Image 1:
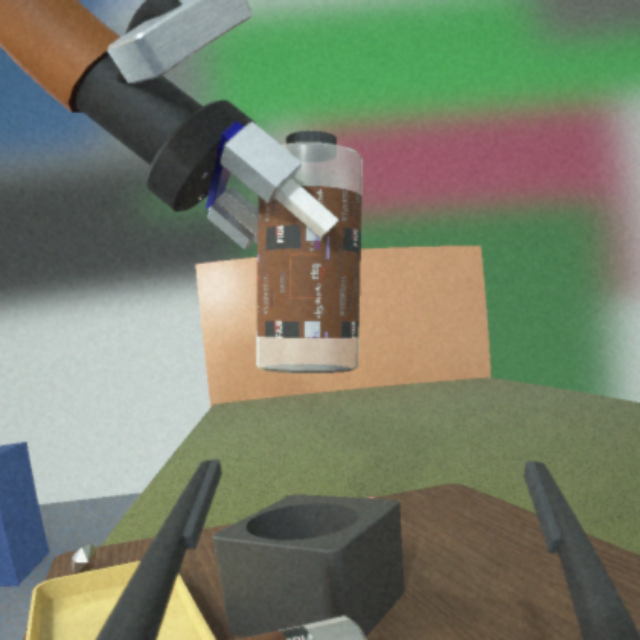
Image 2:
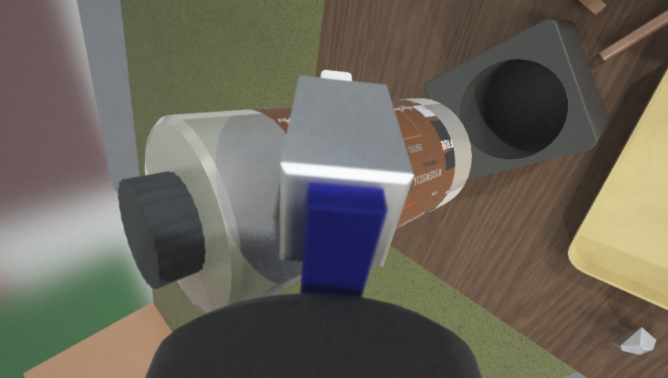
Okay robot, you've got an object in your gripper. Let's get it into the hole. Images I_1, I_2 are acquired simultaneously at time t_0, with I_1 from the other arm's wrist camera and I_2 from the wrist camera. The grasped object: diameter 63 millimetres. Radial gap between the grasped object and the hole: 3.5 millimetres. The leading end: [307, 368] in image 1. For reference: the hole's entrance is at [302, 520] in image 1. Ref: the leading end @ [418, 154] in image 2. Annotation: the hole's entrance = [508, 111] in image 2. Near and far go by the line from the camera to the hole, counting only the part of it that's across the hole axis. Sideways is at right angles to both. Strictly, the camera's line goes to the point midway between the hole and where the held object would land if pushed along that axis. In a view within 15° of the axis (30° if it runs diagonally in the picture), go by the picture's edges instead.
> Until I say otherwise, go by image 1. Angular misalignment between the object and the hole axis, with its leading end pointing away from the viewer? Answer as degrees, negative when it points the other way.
4
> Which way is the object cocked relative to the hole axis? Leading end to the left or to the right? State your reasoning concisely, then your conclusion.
Leading end at [307, 368]
50 mm back along its center line: [308, 287]
If it were straight, that would be at [299, 288]
The difference has a component of 8.7 px to the right
At about 1.63 px/mm, that's 8.7 / 1.63 = 5.3 mm
Its rear end leans asin(5.3 / 50) = 6° that way, so its leading end points to the left
Answer: left
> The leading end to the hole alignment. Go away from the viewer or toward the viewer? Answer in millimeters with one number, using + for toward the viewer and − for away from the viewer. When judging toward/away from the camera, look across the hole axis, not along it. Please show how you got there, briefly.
Image 1: leading end at [307, 368], hole at [302, 520]
Image 2: leading end at [418, 154], hole at [508, 111]
Let g be the gap along the axis, d the offset away from image 1's camera, and s the offset to the right in image 1
s ≈ 12.7 mm
In image 1 it looks 92.8 mm out along the axis: 0.95 g + 0.3 d - 0.01 s = 92.8
In image 2 it looks 49.4 mm out along the axis: 0.3 g + 0.89 d + 0.33 s = 49.4
Solving: g = 91.5 mm, d = 19.9 mm
Answer: 19.9
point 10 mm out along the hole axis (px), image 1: [300, 504]
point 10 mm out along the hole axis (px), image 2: [504, 114]
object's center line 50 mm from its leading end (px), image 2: [362, 170]
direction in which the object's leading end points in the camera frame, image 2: [0.70, -0.22, 0.67]
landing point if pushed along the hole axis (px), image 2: [476, 122]
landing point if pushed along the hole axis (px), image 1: [321, 509]
